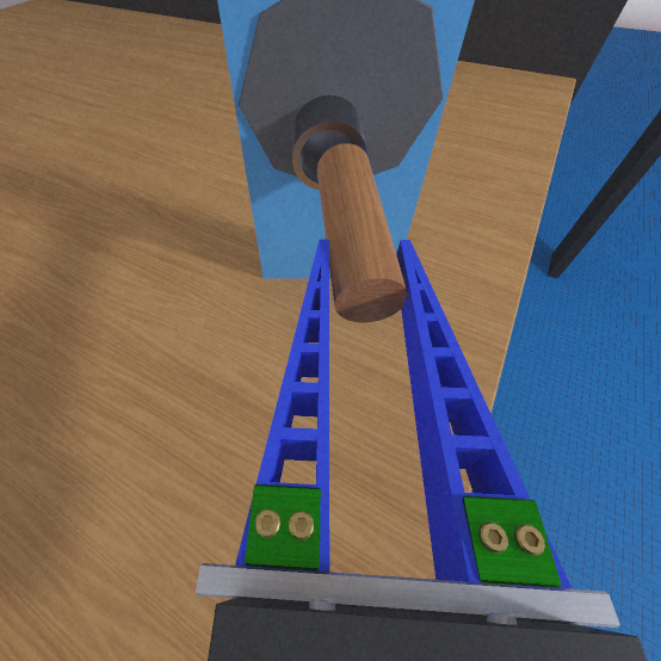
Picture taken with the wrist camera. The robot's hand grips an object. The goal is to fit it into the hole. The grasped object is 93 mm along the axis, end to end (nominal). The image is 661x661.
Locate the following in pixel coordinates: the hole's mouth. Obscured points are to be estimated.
(329, 159)
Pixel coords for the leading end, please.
(342, 168)
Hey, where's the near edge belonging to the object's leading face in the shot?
(341, 144)
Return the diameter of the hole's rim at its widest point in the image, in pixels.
60
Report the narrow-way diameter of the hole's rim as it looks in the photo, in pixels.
54
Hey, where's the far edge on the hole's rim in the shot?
(331, 184)
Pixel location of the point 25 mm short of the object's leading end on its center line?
(348, 196)
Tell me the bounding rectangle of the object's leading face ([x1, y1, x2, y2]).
[317, 143, 369, 190]
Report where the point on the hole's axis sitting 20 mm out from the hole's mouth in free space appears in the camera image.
(330, 179)
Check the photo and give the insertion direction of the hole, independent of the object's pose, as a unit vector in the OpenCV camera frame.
[0.02, -0.80, 0.60]
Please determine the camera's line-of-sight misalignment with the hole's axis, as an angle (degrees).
31
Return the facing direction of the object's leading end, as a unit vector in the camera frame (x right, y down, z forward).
[-0.04, -0.80, 0.60]
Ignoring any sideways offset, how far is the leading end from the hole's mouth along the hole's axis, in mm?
11 mm
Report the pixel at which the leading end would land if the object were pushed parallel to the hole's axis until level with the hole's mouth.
(341, 157)
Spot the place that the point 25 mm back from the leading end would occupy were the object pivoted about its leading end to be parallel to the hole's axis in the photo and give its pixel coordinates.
(345, 196)
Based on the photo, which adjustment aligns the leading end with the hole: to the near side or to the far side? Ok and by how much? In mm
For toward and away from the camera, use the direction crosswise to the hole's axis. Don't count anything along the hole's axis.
0 mm
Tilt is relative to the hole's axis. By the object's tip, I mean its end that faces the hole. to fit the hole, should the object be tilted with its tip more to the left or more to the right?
right
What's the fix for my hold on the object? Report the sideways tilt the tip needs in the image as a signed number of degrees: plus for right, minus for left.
3°
